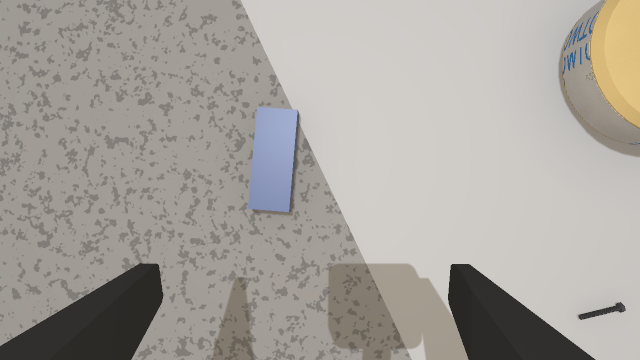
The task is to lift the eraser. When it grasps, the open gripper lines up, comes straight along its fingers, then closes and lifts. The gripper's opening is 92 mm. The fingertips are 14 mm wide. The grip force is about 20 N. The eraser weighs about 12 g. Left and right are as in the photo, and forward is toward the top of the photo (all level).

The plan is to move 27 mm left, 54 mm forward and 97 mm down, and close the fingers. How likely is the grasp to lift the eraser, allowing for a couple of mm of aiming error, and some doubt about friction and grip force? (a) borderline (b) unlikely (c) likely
c

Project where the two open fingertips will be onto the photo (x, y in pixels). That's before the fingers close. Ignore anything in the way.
(185, 149) and (351, 148)

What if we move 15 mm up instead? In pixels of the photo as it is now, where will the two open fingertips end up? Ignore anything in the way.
(140, 290) and (463, 292)

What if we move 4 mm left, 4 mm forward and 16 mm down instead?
(166, 262) and (424, 263)

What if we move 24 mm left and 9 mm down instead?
(103, 275) and (371, 276)

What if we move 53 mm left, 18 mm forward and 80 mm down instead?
(123, 215) and (302, 215)

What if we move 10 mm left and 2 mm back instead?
(129, 287) and (416, 289)

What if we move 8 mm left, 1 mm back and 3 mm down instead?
(139, 281) and (421, 282)

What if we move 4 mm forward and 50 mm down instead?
(206, 250) and (417, 250)
